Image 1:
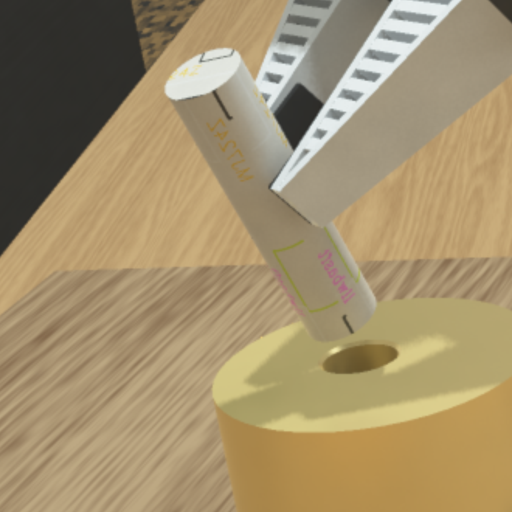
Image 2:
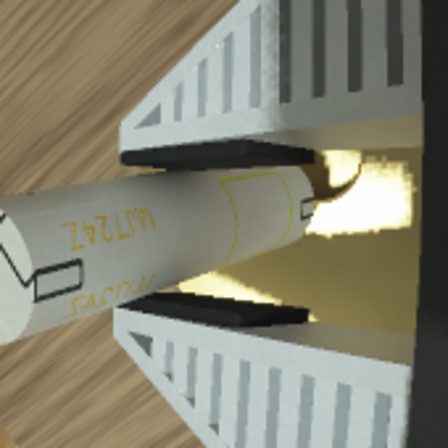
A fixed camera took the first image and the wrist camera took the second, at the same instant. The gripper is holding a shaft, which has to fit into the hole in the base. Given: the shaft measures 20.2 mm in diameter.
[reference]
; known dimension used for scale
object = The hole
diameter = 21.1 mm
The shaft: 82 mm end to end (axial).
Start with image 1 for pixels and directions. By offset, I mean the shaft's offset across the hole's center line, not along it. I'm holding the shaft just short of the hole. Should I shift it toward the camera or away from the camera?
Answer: I should shift it away from the camera.
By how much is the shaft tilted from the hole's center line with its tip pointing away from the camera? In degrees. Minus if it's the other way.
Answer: 15
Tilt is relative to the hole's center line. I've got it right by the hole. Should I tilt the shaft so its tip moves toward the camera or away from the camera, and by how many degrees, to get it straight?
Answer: Tip toward the camera, 15°
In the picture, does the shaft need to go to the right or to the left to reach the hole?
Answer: It needs to go to the right.
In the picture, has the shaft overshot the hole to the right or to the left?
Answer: It has overshot to the left.
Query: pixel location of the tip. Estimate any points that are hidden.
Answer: x=341, y=315
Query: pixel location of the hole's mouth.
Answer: x=359, y=356
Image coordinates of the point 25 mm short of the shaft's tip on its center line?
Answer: x=301, y=246
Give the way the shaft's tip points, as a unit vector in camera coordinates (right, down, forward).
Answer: [0.34, 0.74, 0.59]
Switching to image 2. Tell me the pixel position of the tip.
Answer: x=273, y=201
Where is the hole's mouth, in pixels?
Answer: x=316, y=157
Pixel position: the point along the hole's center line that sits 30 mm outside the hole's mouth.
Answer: x=305, y=151
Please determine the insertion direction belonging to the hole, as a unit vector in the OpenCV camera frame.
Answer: [0.32, -0.06, 0.95]
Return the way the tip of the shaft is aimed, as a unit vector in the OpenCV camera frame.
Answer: [0.63, -0.16, 0.76]
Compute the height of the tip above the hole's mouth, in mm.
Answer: 18
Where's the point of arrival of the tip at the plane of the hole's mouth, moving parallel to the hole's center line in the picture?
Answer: x=282, y=199
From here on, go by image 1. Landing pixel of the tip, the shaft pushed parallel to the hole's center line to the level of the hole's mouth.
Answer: x=352, y=376
